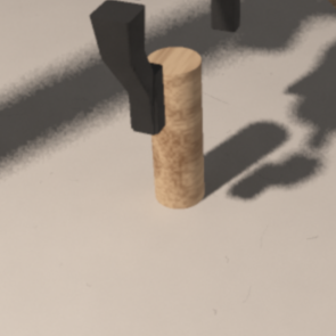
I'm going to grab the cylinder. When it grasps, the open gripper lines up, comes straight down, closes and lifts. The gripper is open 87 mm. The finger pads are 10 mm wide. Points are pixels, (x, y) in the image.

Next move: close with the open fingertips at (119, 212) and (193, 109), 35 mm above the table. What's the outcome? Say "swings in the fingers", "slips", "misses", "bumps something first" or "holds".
holds
